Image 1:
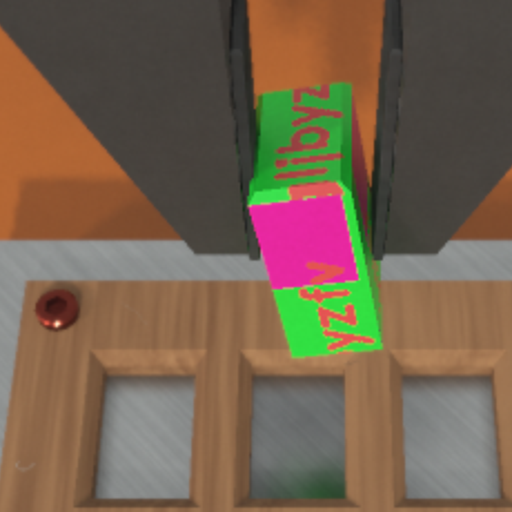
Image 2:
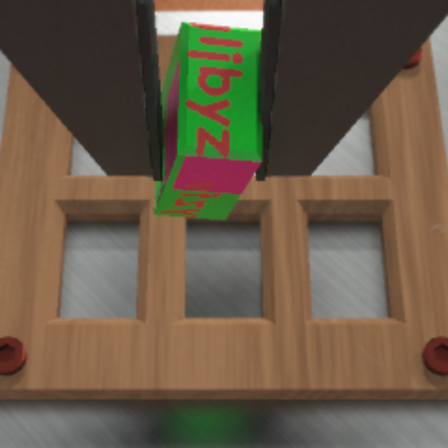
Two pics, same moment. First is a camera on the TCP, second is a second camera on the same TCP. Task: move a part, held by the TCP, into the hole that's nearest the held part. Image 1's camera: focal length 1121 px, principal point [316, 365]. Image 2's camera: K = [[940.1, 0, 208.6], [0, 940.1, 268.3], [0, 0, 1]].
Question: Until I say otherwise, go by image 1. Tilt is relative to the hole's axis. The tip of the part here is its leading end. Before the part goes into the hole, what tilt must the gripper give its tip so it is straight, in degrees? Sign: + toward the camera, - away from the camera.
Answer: -13°
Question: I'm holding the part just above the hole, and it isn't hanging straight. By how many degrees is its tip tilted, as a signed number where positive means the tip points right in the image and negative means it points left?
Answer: 10°
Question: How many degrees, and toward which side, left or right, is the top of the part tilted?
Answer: 10 degrees, left
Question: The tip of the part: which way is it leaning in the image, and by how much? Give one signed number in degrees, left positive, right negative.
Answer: -10°
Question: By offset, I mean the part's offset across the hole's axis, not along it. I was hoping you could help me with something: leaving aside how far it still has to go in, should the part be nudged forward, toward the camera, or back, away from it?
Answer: forward
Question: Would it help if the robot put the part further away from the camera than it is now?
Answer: No
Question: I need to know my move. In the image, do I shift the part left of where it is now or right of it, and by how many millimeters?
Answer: Left of it, 5.2 mm
